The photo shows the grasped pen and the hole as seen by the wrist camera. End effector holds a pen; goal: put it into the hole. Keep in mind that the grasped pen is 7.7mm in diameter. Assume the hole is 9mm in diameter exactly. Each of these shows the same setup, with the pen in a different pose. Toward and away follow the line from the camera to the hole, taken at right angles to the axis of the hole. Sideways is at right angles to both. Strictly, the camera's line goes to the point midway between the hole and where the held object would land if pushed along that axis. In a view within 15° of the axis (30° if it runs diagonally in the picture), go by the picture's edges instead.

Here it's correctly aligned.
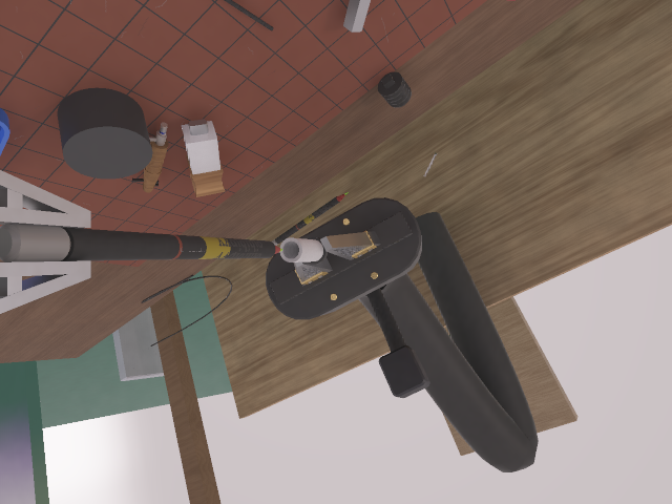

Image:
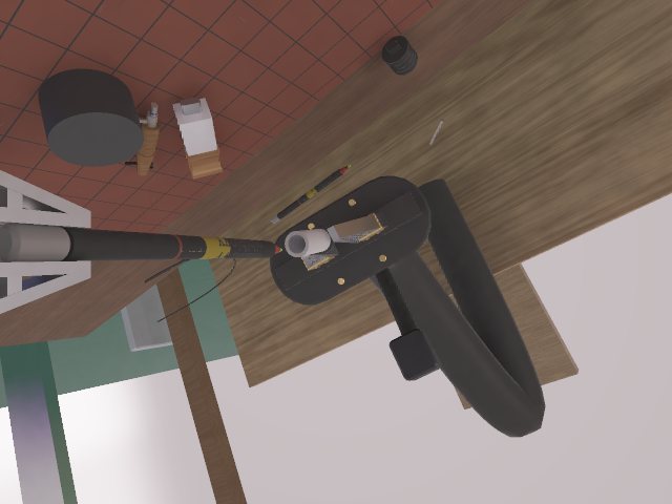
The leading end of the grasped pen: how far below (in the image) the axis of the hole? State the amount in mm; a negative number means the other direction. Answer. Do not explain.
1.4
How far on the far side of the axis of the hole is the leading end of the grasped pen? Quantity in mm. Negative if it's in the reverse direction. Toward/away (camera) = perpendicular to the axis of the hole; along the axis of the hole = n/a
8.1
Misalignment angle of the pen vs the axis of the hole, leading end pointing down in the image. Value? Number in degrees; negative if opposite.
5
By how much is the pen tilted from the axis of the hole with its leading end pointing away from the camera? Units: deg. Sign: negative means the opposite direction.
1

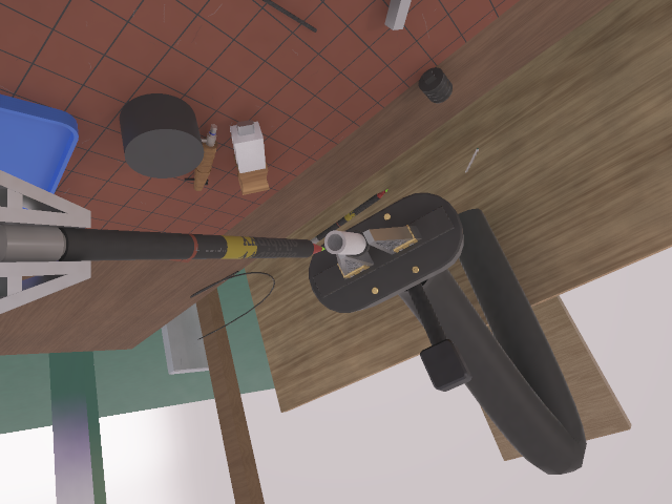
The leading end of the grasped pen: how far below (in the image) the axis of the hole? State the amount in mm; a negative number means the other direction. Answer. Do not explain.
3.4
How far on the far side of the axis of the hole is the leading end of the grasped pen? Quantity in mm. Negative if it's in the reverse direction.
-6.9
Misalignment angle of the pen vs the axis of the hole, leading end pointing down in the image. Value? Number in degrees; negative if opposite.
-1
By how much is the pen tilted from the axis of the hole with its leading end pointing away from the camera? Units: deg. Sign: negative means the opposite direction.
-7

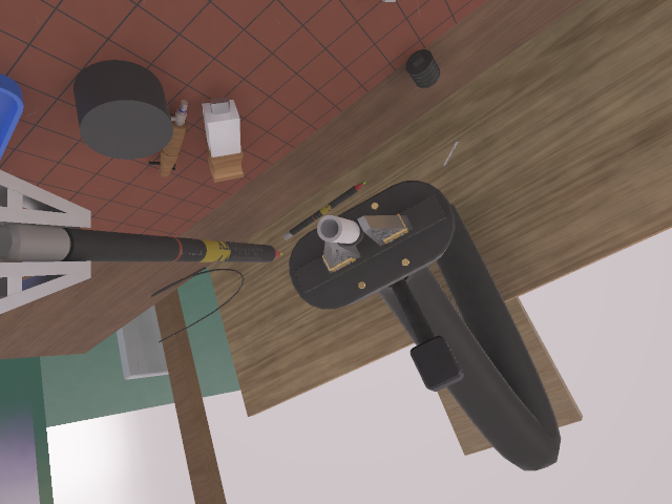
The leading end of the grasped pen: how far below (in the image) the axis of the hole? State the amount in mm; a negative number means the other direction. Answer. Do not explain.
13.9
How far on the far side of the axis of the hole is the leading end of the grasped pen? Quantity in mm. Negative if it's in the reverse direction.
22.6
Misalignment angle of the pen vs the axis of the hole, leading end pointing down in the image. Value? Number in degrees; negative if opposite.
1
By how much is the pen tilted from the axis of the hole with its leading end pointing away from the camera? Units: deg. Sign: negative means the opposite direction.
0

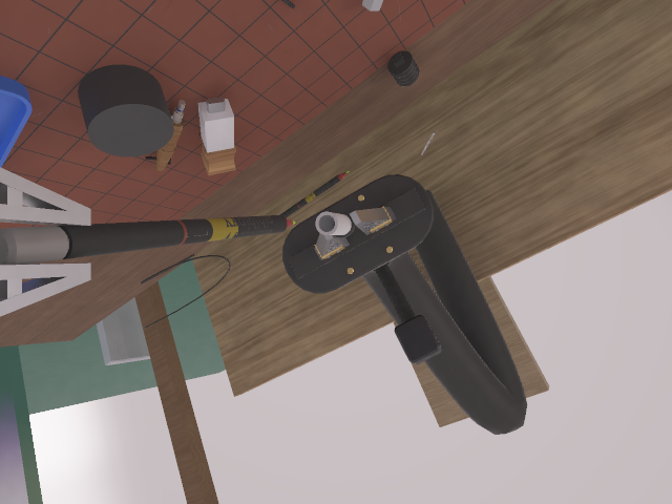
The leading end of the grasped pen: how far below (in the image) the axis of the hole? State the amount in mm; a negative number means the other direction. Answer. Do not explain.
0.8
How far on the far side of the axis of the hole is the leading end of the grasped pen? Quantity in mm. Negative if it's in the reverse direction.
7.8
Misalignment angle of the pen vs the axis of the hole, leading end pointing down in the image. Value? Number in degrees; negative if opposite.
-4
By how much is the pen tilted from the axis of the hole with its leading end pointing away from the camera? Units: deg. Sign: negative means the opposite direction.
-7

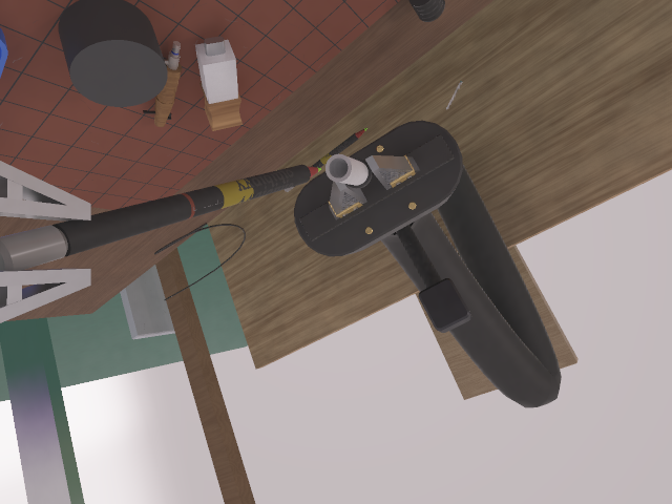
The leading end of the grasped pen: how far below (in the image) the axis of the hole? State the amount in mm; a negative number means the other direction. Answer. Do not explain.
2.3
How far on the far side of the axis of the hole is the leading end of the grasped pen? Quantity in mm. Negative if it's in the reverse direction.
6.2
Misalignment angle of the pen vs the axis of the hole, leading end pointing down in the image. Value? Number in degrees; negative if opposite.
-15
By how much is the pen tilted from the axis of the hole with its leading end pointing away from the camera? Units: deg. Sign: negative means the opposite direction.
-8

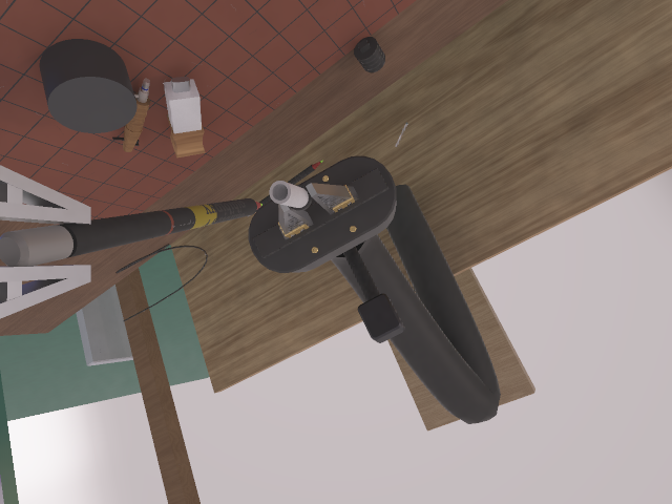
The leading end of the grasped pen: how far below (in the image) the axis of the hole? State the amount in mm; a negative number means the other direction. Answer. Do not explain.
8.3
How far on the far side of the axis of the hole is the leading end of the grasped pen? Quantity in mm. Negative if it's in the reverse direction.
-2.7
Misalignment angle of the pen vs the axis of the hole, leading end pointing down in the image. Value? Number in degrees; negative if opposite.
-8
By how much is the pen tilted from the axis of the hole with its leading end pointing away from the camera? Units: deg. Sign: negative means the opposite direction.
3

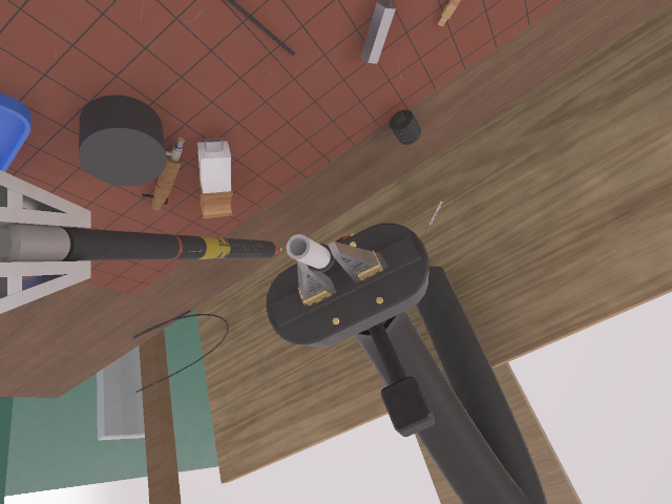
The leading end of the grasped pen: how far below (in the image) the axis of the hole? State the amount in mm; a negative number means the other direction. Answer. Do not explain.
4.6
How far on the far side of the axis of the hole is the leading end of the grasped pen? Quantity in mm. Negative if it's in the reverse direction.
4.5
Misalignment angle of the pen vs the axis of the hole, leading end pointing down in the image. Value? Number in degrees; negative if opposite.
-9
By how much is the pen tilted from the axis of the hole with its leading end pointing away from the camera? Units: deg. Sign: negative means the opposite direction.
4
